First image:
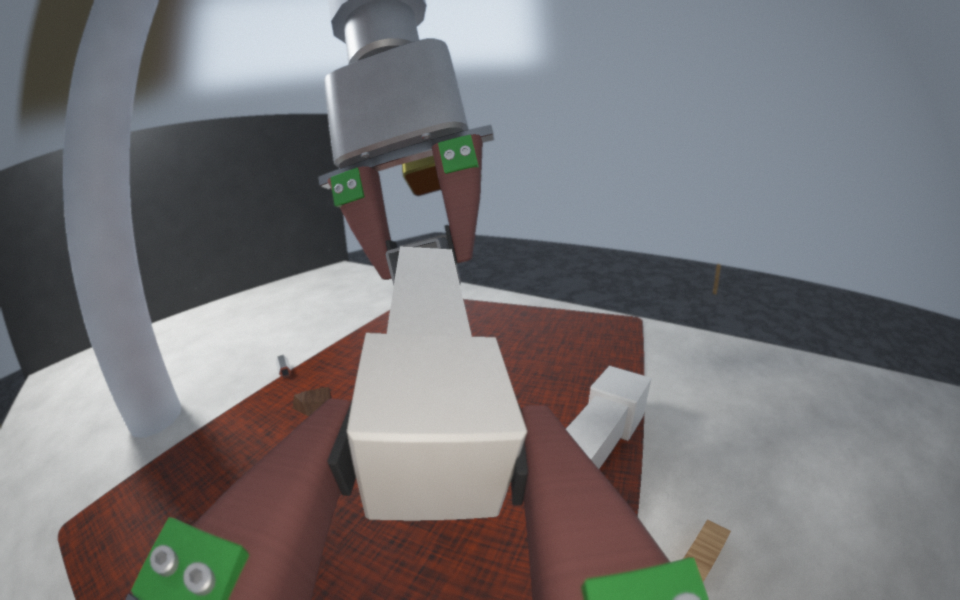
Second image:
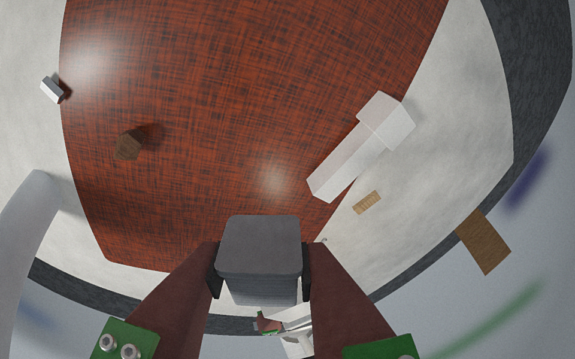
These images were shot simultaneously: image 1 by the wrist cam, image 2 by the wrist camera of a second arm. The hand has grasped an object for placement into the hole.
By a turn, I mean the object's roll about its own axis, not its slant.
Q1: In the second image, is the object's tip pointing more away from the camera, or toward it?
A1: toward

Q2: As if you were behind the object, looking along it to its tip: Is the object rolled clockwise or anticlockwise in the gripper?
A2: clockwise
